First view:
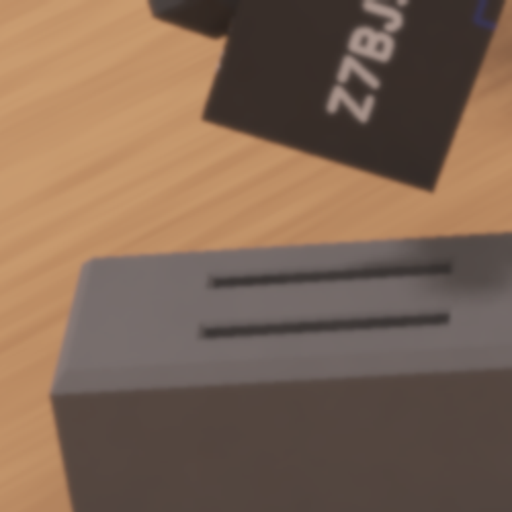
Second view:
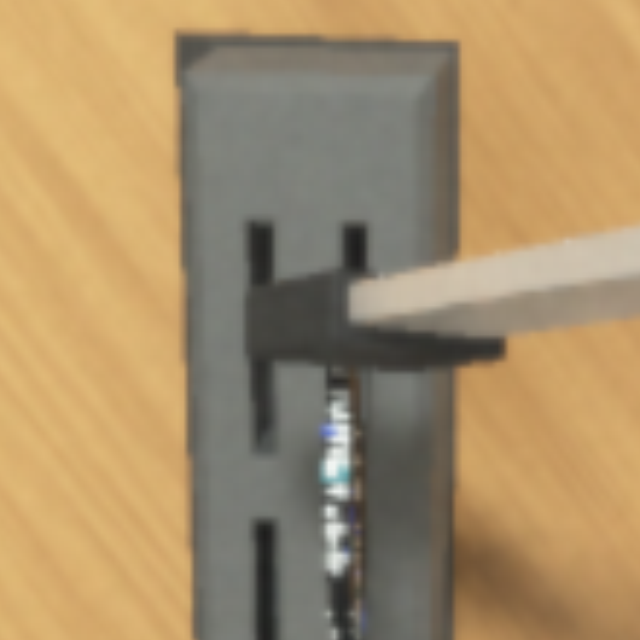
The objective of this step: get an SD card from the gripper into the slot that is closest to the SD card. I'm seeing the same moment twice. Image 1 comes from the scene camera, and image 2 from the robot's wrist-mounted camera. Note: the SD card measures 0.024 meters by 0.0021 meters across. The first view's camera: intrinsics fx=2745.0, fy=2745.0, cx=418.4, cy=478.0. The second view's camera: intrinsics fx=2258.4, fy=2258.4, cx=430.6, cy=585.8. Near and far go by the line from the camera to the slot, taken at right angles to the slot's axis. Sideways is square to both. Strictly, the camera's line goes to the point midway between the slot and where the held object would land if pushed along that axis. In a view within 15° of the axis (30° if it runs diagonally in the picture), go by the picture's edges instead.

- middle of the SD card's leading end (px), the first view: (317, 154)
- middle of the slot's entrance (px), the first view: (331, 273)
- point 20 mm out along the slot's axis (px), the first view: (309, 94)
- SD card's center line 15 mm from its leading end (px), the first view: (366, 16)
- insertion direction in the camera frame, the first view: [0.09, 0.82, 0.57]
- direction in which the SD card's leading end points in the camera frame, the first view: [-0.33, 0.82, 0.47]
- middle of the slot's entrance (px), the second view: (355, 345)
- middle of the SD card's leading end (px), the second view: (348, 379)
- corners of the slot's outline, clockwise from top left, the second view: (342, 225), (366, 226), (367, 460), (343, 460)
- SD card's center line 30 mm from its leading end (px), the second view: (342, 600)
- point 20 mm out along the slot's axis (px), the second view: (328, 399)
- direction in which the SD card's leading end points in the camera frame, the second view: [-0.01, -0.70, 0.72]
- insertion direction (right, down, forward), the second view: [0.09, -0.35, 0.93]
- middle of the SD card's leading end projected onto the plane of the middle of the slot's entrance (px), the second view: (364, 345)
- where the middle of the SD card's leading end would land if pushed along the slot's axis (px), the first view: (331, 268)
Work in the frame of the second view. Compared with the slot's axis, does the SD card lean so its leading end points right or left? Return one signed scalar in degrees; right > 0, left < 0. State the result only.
-14.9
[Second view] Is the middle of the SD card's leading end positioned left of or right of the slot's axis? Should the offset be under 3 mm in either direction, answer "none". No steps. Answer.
none
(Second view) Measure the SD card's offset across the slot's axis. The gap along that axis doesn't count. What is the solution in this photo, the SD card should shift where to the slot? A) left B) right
A
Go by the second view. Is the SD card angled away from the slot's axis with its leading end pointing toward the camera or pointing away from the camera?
toward
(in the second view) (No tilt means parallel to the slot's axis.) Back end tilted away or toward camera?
away
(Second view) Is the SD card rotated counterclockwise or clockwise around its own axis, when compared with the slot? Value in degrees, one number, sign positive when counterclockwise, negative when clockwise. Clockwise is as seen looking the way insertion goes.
+1.2
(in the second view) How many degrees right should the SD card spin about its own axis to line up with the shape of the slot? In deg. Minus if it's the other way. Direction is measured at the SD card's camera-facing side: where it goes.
+1.2
